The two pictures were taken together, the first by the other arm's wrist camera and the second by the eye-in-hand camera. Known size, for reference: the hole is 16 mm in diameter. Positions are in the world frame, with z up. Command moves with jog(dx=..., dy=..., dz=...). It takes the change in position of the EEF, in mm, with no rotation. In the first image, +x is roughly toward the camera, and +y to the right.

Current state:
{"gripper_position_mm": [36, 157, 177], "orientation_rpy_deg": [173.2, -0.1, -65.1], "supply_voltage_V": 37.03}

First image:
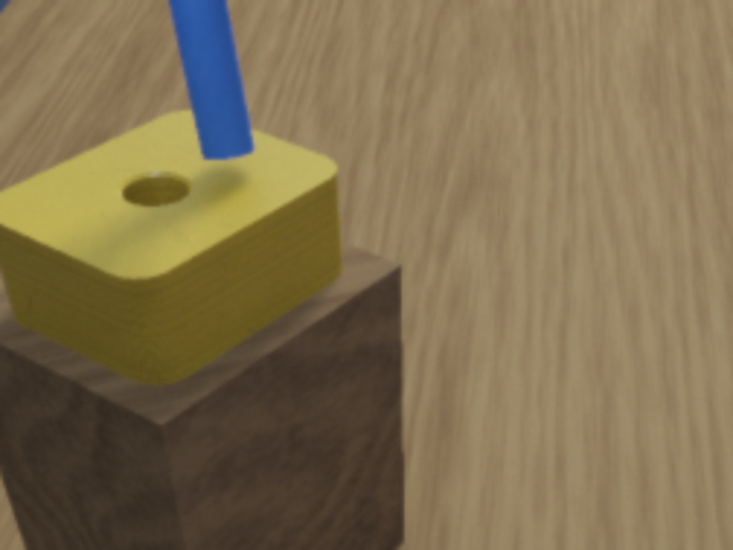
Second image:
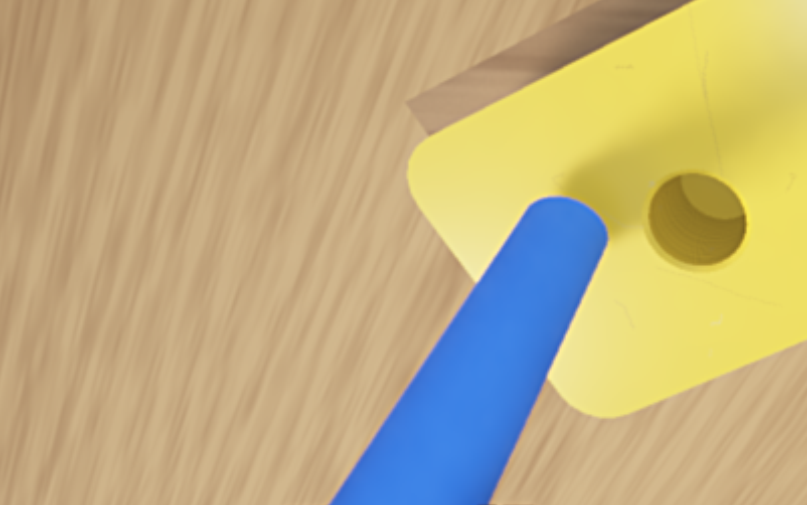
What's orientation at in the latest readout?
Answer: [173.2, -0.1, -65.1]
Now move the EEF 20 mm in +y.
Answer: jog(dx=0, dy=20, dz=0)
